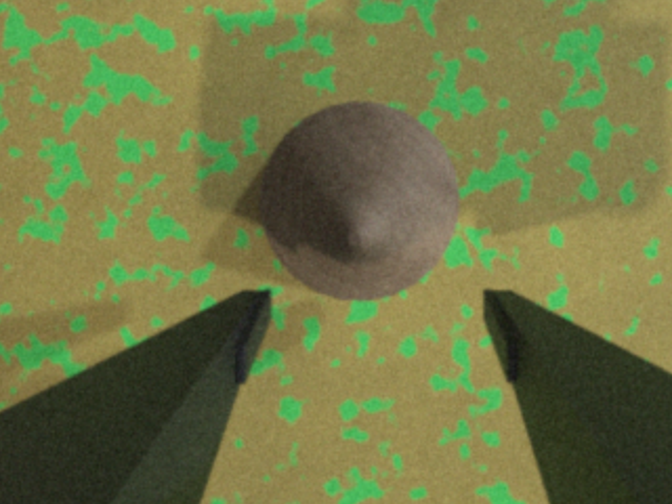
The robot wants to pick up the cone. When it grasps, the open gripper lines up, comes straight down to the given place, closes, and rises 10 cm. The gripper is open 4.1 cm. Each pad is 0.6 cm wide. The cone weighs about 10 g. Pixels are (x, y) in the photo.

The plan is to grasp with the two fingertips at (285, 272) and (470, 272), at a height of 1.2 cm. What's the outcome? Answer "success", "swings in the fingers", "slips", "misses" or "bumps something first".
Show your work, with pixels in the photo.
Way in: clear.
The fingers overlap it by 0.5 cm from their tips.
They meet a corner or a slope.
That's too steep for friction to hold.
Answer: slips
